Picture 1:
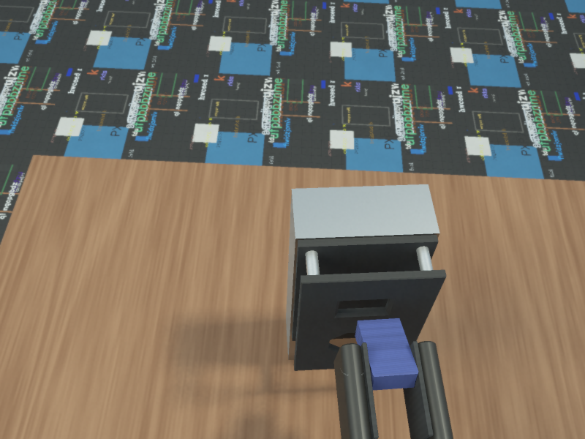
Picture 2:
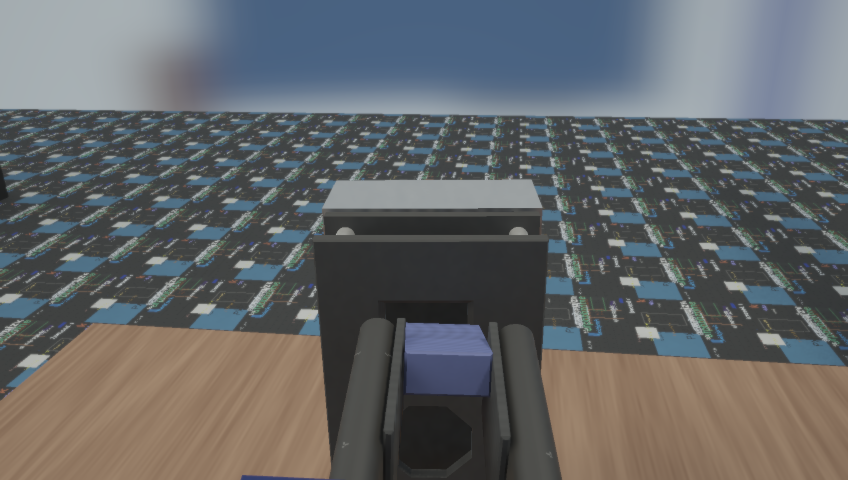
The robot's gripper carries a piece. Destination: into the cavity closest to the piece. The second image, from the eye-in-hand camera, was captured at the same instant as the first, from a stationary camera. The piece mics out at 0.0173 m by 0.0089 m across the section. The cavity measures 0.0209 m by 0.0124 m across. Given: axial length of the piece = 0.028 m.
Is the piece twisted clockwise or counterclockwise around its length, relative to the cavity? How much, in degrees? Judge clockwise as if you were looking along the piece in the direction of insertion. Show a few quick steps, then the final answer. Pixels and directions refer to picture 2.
Across its tip, its midline runs from [407, 340] to [475, 342]
Matched to the cavity, that would run from [407, 342] to [475, 341]
So it's rolled about 3° clockwise
So: 3° clockwise
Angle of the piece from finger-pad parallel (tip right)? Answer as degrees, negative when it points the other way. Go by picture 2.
-2
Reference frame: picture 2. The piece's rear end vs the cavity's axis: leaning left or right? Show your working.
Tip at [441, 341]
20 mm back along its center line: [445, 363]
If it were straight, that would be at [440, 391]
The difference has a component of 4.0 px right
At about 4.78 px/mm, that's 4.0 / 4.78 = 0.8 mm
Its rear end leans asin(0.8 / 20) = 2° that way, so its tip points left
So: right
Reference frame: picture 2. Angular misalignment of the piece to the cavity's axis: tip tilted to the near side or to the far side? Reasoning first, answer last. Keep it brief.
If it were straight, the piece would be seen about 31° from end-on
It's seen about 13° from end-on
Its rear end leans 31 - 13 = 18° to the near side, so its tip points to the far side
So: far side
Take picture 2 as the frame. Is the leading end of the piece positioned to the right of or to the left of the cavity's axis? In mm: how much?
3.9 mm right
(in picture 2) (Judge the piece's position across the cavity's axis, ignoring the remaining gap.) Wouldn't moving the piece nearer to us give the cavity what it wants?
No
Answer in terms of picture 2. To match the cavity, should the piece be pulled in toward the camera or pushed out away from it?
Pushed out
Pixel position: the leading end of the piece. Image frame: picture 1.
[376, 326]
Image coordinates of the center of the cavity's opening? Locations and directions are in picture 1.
[364, 308]
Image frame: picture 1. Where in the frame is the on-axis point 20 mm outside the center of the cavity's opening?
[370, 353]
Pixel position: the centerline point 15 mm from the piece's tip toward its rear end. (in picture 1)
[385, 354]
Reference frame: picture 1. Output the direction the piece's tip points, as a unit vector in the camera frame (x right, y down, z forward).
[-0.12, -0.60, 0.79]
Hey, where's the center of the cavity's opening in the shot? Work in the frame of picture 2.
[426, 327]
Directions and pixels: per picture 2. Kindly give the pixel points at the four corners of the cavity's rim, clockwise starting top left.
[383, 305], [468, 305], [467, 349], [385, 348]
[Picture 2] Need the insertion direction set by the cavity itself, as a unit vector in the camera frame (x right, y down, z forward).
[0.03, -0.37, 0.93]
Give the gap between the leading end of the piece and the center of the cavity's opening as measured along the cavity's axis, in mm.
8.8
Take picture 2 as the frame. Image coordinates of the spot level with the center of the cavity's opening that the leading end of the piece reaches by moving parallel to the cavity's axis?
[441, 323]
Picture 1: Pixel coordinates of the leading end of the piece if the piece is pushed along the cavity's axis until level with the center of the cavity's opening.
[373, 306]
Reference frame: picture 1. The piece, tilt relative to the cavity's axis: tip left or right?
left
